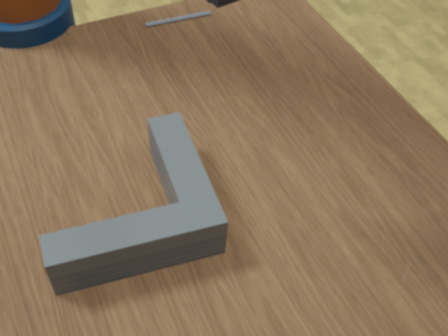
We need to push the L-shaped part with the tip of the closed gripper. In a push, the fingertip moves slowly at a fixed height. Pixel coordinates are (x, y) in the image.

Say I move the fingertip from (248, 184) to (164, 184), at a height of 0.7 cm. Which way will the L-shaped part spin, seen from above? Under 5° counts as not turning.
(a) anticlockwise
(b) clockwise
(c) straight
a
